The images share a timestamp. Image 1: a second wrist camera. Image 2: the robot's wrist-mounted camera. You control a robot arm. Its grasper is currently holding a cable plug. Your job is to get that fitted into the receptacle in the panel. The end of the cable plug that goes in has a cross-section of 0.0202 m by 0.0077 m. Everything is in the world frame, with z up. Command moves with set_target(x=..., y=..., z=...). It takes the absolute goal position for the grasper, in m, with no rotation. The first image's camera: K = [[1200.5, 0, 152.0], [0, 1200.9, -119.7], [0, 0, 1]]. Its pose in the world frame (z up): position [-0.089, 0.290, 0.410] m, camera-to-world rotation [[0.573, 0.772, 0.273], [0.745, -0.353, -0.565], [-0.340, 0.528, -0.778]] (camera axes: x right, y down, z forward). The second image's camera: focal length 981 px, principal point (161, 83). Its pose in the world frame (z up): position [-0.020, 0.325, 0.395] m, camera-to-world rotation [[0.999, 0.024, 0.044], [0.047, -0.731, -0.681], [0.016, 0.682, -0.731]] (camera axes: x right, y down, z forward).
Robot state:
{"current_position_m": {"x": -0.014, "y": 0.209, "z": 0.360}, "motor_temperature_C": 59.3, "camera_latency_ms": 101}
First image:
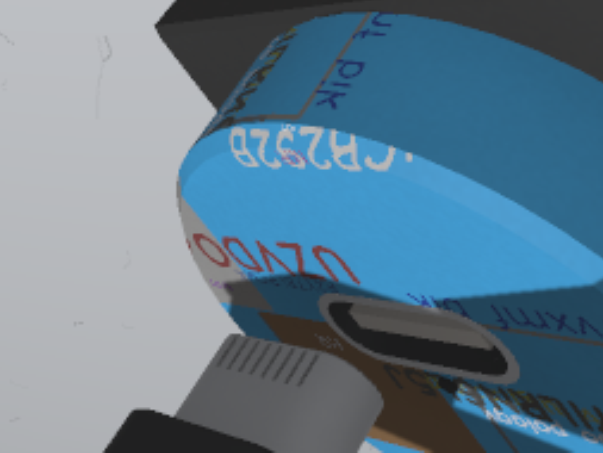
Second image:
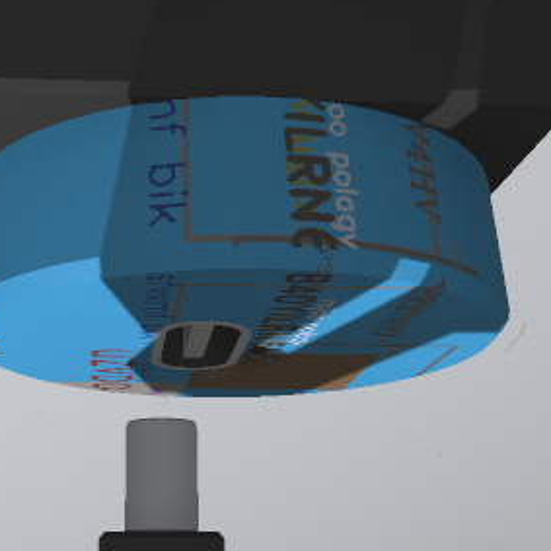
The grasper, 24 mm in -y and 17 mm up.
set_target(x=-0.014, y=0.185, z=0.377)
